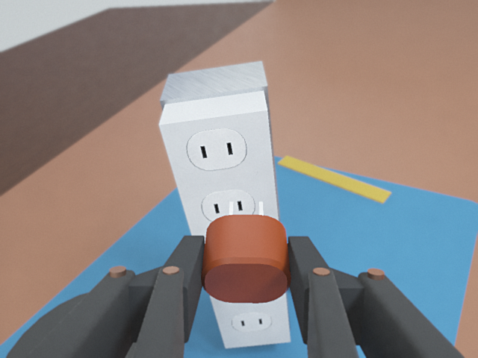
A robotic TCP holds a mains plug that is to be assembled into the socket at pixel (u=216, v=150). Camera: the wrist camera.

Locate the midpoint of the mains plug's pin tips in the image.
[246, 206]
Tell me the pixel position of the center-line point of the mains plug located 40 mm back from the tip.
[245, 283]
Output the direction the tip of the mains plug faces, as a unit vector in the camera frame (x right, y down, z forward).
[0.02, -0.62, 0.78]
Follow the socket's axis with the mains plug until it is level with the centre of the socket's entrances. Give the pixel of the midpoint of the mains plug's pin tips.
[243, 168]
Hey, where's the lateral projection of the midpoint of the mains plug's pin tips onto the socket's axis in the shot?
[215, 187]
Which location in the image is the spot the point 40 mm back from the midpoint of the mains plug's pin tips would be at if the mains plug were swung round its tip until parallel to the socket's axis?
[251, 280]
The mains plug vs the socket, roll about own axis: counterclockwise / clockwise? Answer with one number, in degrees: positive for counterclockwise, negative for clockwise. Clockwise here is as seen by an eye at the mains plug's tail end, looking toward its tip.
-7
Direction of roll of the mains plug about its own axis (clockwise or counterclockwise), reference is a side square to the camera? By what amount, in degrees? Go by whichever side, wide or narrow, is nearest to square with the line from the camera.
0 degrees
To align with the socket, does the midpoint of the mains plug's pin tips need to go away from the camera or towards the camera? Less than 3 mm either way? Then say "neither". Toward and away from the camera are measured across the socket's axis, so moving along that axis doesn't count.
Towards
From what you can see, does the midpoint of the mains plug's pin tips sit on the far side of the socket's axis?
Yes
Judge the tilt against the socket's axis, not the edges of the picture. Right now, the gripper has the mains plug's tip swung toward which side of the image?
Right
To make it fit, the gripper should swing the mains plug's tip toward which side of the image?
Left
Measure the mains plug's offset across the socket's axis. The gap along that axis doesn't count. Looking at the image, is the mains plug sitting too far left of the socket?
No
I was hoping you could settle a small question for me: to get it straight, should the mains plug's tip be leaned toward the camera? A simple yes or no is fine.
No
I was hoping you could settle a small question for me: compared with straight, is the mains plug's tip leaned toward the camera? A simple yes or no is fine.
Yes
